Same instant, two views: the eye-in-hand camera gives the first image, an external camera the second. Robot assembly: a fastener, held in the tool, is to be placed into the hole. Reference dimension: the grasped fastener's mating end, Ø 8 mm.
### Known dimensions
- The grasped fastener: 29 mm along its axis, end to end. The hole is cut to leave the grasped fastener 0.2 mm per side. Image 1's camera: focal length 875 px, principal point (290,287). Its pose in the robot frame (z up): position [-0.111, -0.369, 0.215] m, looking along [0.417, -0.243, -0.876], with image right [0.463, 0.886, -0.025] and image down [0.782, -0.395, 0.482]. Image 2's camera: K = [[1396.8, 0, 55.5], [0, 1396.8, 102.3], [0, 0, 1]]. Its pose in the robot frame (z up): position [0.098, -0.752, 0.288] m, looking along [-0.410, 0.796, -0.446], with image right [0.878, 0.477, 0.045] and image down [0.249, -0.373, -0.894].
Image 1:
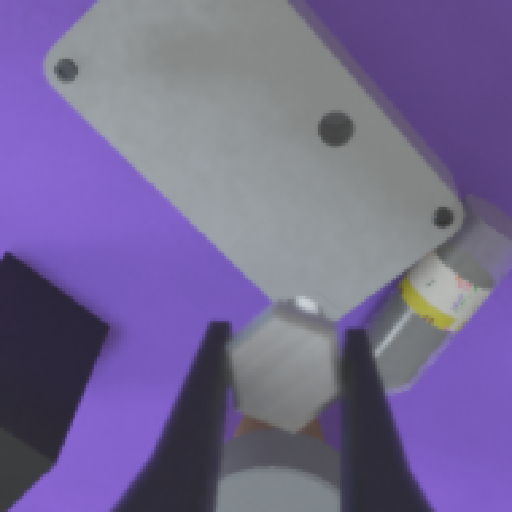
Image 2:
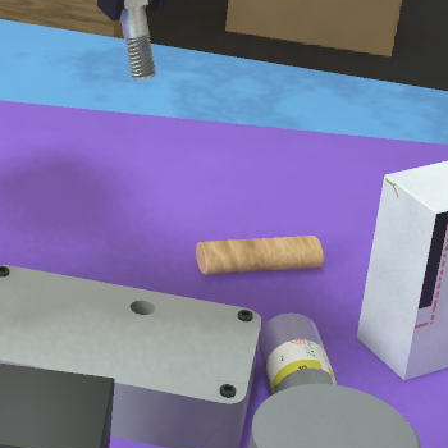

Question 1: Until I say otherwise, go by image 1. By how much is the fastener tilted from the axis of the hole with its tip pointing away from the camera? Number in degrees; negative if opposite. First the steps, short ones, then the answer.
If it were straight, the fastener would be seen about 31° from end-on
It's seen about 11° from end-on
Its back end leans 31 - 11 = 20° towards the camera, so its tip points away from the camera
Answer: 20

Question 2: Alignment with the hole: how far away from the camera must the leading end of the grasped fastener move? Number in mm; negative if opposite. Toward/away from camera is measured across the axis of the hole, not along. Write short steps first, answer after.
Image 1: tip at (299,324), hole at (336,129)
Image 2: tip at (144,76), hole at (142,307)
Let g be the gap along the axis, d the offset away from image 1's camera, and s the offset to the right in image 1
s ≈ -7.1 mm
In image 1 it looks 26.9 mm out along the axis: 0.32 g + 0.95 d + 0.05 s = 26.9
In image 2 it looks 68.9 mm out along the axis: 0.82 g - 0.42 d + 0.38 s = 68.9
Solving: g = 87.0 mm, d = -0.6 mm
Answer: 0.6
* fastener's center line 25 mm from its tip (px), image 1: (286,364)
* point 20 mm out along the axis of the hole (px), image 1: (338,160)
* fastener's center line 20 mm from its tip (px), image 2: (132,12)
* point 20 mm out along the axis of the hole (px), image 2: (147,256)
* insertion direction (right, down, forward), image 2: [-0.05, 0.89, 0.45]
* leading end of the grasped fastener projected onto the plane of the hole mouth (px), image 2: (125,313)
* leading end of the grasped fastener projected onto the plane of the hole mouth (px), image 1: (305,127)

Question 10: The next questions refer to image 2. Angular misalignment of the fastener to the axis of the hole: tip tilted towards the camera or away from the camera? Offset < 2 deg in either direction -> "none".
towards

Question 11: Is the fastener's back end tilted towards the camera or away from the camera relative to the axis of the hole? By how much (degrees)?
away, 15 deg
